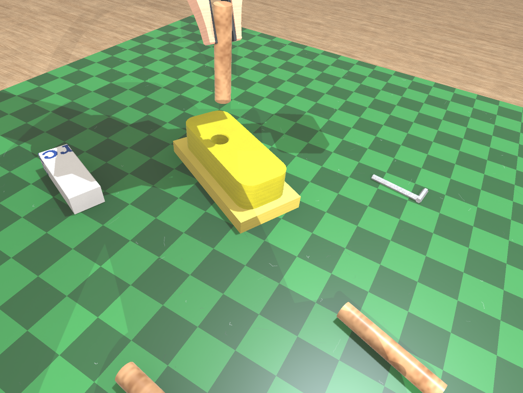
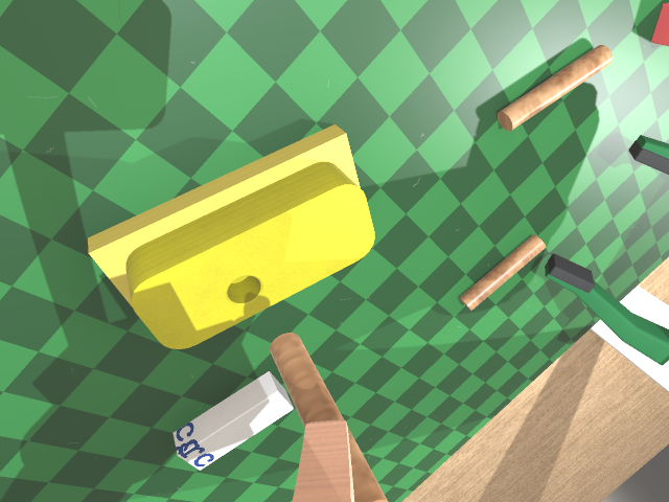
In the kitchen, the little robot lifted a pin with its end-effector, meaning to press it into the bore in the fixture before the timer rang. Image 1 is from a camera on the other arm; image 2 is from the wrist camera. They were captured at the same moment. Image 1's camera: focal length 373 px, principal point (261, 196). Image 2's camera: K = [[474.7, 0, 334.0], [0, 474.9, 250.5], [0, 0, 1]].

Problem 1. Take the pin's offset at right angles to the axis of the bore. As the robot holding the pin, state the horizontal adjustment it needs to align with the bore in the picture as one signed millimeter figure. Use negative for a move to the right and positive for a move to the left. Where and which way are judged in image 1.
+2.4 mm
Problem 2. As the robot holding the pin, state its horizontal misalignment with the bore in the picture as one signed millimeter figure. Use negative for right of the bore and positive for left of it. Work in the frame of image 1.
-2.4 mm
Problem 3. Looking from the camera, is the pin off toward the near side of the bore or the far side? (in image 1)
Near side
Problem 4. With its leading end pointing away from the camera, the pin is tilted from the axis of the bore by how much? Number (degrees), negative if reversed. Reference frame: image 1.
0.0
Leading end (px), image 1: (222, 99)
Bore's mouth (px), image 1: (219, 138)
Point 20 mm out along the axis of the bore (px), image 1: (219, 115)
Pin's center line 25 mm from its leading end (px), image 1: (222, 63)
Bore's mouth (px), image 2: (245, 290)
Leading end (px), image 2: (285, 345)
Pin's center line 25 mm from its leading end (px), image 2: (313, 402)
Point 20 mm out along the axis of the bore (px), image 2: (260, 324)
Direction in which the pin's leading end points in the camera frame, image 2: [-0.41, -0.53, 0.74]
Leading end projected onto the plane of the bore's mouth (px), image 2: (255, 285)
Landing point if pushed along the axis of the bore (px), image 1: (222, 141)
